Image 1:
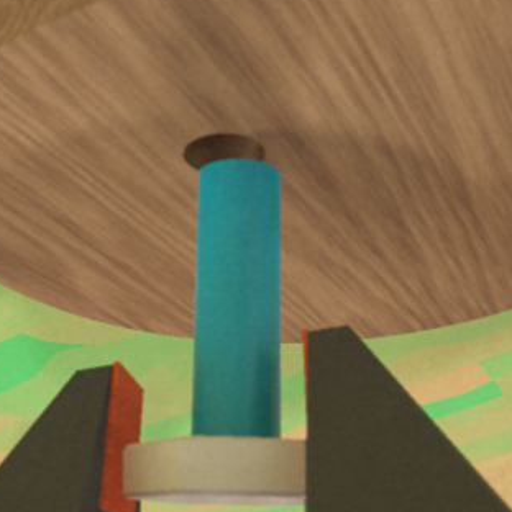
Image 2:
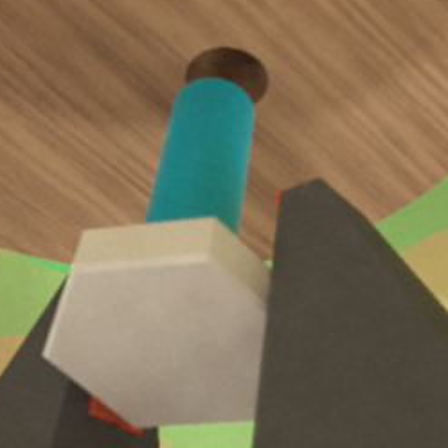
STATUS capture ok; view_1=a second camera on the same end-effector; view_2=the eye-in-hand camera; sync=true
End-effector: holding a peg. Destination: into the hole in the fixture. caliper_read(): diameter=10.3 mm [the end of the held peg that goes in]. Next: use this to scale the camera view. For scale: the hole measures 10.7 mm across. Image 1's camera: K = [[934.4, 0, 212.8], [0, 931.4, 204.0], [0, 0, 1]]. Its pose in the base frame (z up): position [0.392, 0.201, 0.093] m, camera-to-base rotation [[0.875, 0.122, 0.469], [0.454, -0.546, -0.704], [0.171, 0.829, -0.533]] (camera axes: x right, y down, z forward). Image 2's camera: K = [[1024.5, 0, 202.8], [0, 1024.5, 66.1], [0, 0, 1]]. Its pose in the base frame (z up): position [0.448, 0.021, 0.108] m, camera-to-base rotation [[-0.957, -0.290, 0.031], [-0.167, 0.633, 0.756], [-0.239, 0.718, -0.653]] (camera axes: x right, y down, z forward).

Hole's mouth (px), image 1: (224, 154)
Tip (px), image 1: (239, 175)
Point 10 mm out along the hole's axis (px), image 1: (224, 224)
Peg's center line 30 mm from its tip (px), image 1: (236, 417)
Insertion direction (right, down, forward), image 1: [0.00, -0.89, 0.46]
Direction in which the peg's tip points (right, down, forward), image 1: [0.02, -0.94, 0.35]
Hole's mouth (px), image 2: (227, 79)
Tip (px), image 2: (213, 112)
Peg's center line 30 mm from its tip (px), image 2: (181, 281)
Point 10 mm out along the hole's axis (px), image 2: (219, 133)
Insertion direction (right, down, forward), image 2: [0.10, -0.64, 0.76]
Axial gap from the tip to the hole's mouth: 4 mm
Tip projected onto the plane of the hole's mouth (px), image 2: (216, 91)
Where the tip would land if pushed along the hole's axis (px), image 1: (239, 148)

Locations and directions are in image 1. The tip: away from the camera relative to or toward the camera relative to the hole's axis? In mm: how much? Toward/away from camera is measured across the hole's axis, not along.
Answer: Toward, 2 mm

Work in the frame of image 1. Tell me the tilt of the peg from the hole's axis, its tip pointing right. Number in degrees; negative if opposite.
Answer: 1.4

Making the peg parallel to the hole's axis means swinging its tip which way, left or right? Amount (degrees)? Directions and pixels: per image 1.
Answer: Left, 1.4 degrees

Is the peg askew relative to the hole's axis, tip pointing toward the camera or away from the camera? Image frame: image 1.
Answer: Toward

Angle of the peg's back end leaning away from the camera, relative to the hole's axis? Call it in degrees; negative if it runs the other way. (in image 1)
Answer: 7.2

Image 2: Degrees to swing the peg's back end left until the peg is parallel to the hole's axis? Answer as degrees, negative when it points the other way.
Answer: -1.5

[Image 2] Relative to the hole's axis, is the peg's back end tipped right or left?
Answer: Left
